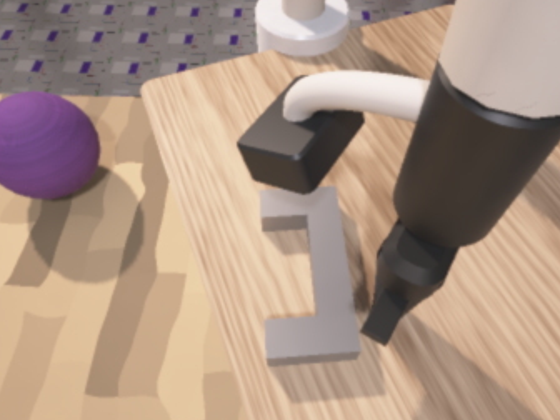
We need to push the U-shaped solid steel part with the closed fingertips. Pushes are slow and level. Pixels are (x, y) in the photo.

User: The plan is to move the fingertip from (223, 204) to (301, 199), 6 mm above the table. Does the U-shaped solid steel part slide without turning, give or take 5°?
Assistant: No
